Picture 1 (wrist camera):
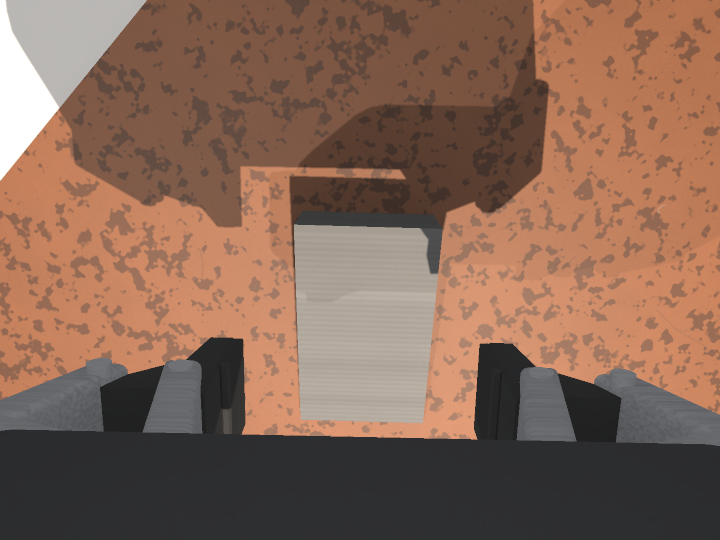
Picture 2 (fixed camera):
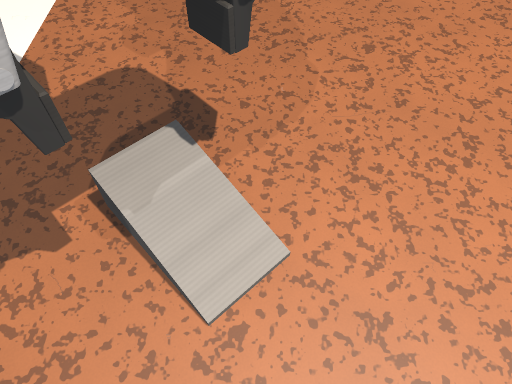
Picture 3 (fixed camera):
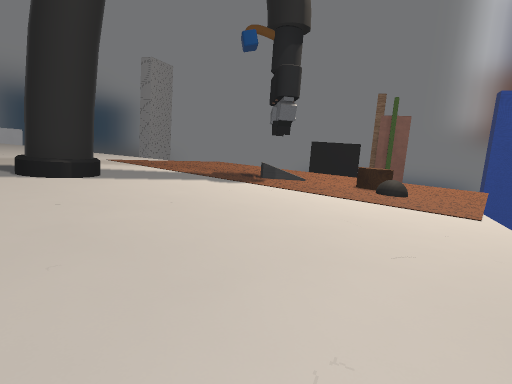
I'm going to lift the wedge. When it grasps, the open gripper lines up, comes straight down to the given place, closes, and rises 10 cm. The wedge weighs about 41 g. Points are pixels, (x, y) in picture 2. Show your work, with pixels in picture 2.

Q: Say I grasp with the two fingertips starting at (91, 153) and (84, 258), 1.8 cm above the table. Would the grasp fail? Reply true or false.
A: Way in: clear.
The fingers overlap it by 0.7 cm from their tips.
They meet a corner or a slope.
That's too steep for friction to hold.
Answer: true
